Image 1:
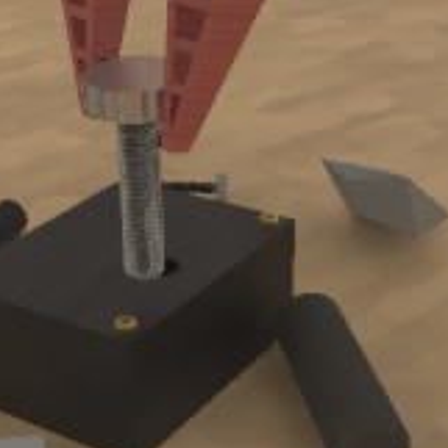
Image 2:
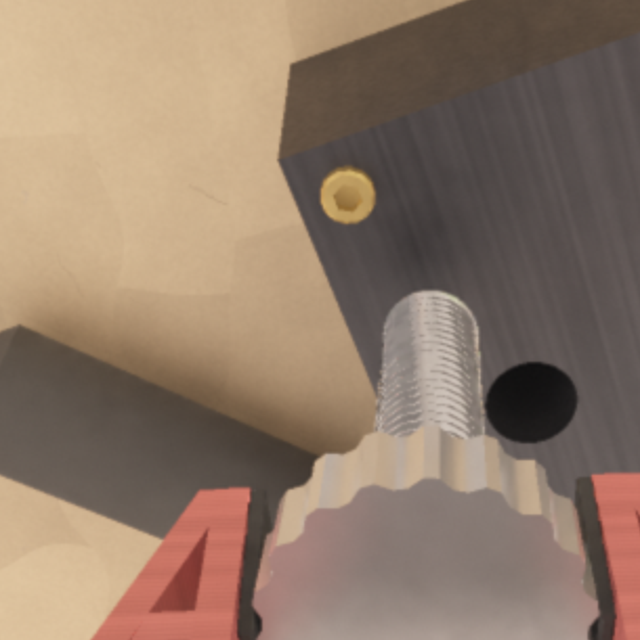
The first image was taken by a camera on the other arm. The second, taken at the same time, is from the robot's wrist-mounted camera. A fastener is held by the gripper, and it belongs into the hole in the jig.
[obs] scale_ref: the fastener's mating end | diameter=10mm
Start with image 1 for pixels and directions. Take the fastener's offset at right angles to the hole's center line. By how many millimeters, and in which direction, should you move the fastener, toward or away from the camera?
17.6 mm away from the camera

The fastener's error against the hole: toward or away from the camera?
Toward

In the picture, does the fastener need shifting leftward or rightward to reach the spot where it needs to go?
It needs shifting rightward.

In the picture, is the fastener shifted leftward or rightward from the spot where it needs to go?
It's shifted leftward.

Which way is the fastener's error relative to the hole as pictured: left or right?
Left

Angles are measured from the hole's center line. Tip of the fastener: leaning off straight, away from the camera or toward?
Away

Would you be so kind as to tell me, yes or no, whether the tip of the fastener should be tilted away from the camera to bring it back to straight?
No
